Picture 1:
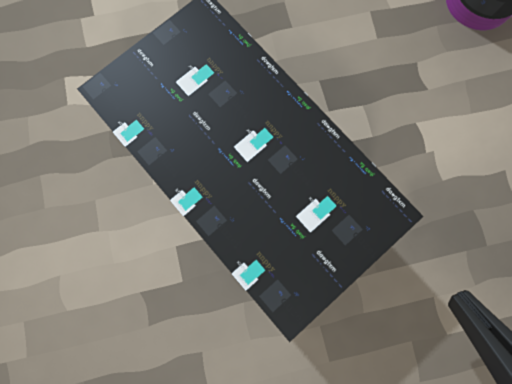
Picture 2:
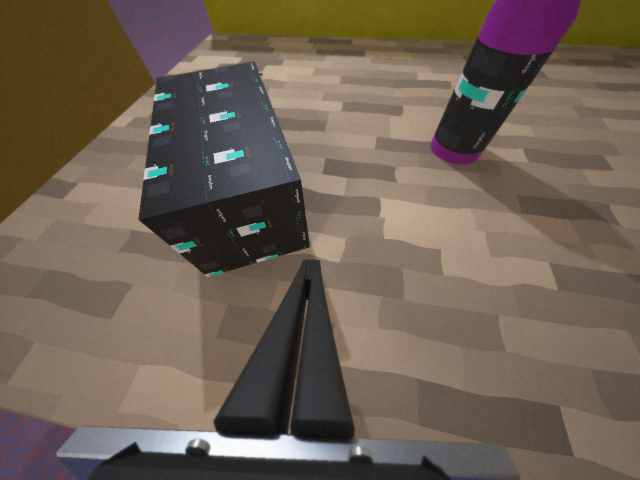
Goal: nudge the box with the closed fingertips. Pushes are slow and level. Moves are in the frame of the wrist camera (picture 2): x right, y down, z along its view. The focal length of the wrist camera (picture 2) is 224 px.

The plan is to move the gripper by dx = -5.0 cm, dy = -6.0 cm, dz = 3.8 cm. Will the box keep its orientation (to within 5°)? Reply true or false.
true
